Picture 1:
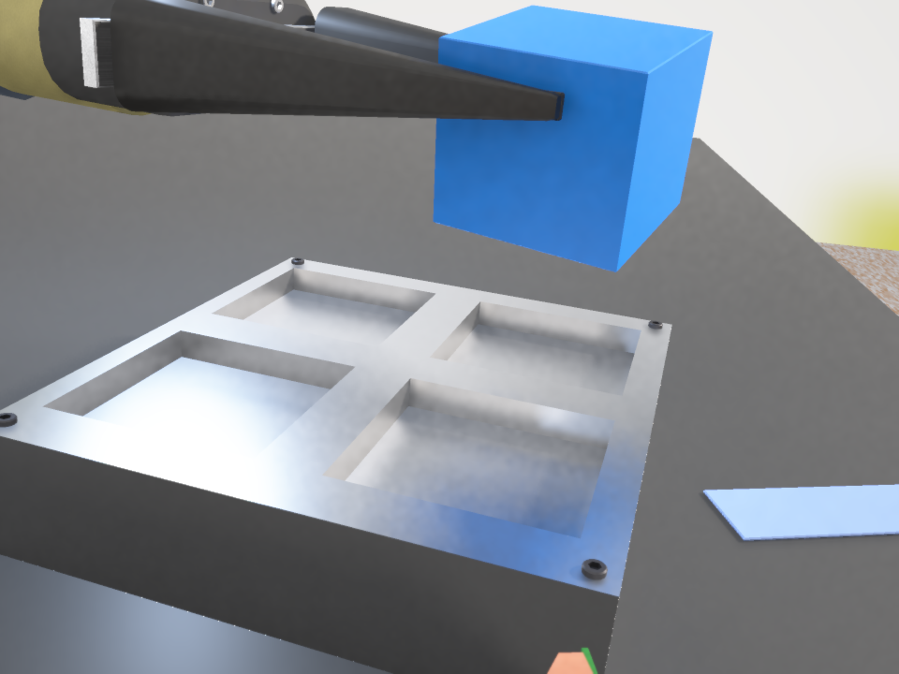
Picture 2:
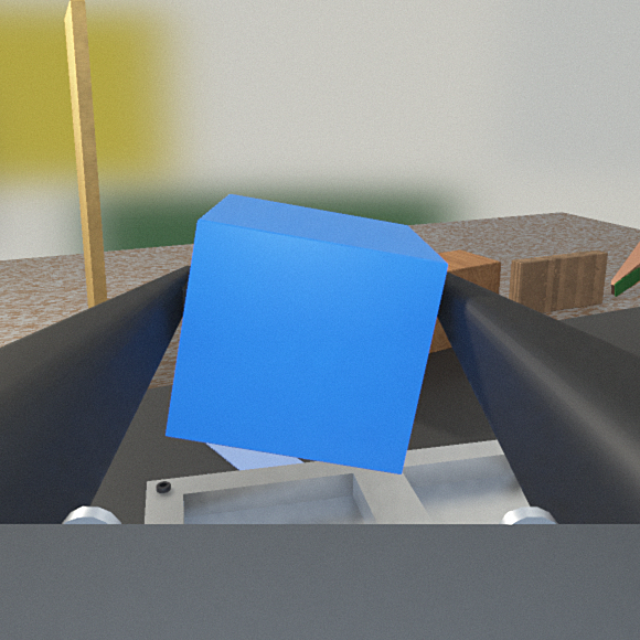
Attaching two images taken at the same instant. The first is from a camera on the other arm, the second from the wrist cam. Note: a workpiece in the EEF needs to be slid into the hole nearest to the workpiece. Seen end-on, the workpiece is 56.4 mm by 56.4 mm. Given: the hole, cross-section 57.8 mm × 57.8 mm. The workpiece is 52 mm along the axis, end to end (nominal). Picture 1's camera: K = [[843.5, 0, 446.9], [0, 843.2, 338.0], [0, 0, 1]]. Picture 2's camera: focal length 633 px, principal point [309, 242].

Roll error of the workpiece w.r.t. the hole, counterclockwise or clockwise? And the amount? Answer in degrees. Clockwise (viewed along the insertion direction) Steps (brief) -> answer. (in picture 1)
Across its leading end, its midline runs from [478, 192] to [650, 235]
Matched to the hole, that would run from [471, 198] to [654, 228]
So it's rolled about 12° clockwise
Answer: 12° clockwise

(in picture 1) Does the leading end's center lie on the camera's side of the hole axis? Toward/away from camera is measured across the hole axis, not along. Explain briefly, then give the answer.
Picture 1: leading end at [560, 213], hole at [542, 342]
Picture 2: leading end at [287, 405], hole at [285, 540]
Let g be the gap along the axis, d the offset away from picture 1's camera, and s the offset to the right in picture 1
s ≈ 0.2 mm
In picture 1 it looks 39.7 mm out along the axis: 0.93 g + 0.36 d = 39.7
In picture 2 it looks 1.1 mm across the axis (right is positive): -0.95 d - 0.31 s = 1.1
Solving: g = 43.2 mm, d = -1.2 mm
Answer: yes

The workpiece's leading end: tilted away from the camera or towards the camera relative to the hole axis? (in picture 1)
away
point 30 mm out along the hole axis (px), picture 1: [554, 253]
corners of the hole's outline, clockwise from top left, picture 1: [480, 301], [641, 330], [622, 395], [429, 357]
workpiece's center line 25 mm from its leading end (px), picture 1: [570, 132]
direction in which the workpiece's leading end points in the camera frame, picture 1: [-0.04, 0.85, 0.53]
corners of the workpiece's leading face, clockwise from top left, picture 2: [203, 353], [375, 382], [401, 475], [165, 437]
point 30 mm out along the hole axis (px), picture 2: [284, 448]
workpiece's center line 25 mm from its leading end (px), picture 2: [303, 320]
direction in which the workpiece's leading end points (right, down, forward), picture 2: [-0.18, 0.97, 0.17]
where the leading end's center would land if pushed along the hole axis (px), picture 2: [288, 539]
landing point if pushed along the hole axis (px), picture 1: [543, 344]

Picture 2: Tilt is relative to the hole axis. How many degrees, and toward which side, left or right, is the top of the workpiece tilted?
10 degrees, right

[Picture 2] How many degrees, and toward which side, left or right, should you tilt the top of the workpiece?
10 degrees, left
